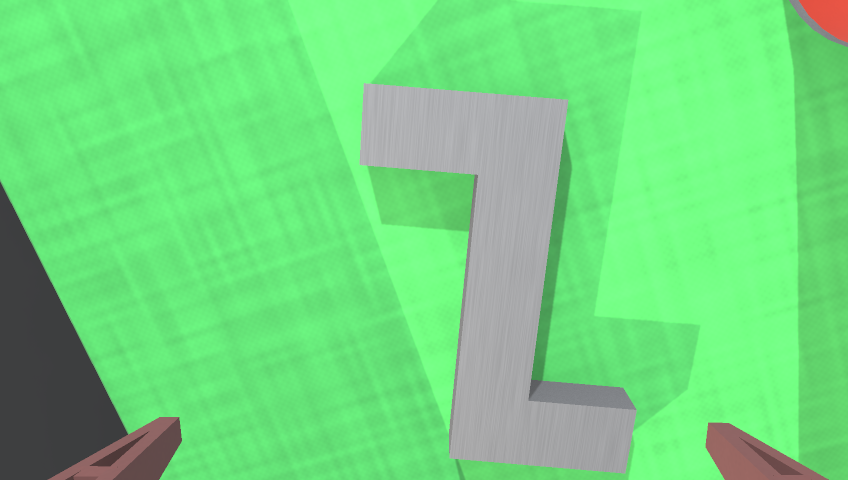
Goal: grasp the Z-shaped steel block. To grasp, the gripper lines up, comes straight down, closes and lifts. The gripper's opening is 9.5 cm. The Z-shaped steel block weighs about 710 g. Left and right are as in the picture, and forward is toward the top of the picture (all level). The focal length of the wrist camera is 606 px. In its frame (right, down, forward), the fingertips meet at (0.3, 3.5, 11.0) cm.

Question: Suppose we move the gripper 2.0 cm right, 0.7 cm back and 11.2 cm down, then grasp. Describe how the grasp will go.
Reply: It's held firmly, and lifts cleanly.
